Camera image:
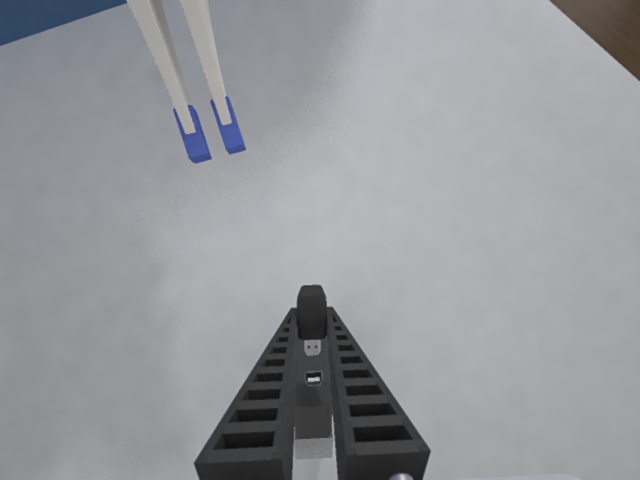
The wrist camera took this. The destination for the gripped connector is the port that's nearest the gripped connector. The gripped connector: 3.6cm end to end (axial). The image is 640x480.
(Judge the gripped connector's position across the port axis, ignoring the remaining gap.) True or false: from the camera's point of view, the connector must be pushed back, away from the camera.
True
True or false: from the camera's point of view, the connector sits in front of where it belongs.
True
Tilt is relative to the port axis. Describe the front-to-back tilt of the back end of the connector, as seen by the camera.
Leaning toward the camera
